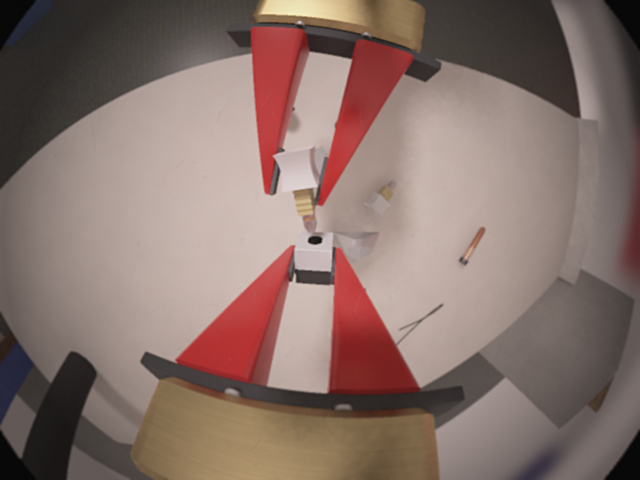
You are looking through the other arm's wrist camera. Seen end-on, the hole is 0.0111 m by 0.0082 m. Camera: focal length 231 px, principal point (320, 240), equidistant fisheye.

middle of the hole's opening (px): (315, 240)
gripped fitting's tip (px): (311, 230)
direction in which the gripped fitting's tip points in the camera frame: [0.17, 0.88, 0.44]
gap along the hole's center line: 8 mm
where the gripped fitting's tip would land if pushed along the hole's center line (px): (311, 242)
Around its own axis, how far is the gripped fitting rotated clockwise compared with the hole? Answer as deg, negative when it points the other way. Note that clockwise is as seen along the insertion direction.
0
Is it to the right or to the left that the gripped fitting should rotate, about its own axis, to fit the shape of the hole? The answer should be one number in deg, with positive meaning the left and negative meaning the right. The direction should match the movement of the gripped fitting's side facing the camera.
0
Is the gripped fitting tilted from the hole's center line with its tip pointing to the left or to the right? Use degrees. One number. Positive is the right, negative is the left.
11
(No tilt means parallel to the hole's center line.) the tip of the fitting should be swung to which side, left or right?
left
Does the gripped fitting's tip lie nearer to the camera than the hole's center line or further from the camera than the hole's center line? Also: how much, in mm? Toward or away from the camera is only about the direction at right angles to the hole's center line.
nearer, 3 mm
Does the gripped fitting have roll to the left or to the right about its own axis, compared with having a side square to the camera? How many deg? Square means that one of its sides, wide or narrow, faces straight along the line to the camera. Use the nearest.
left, 11 deg
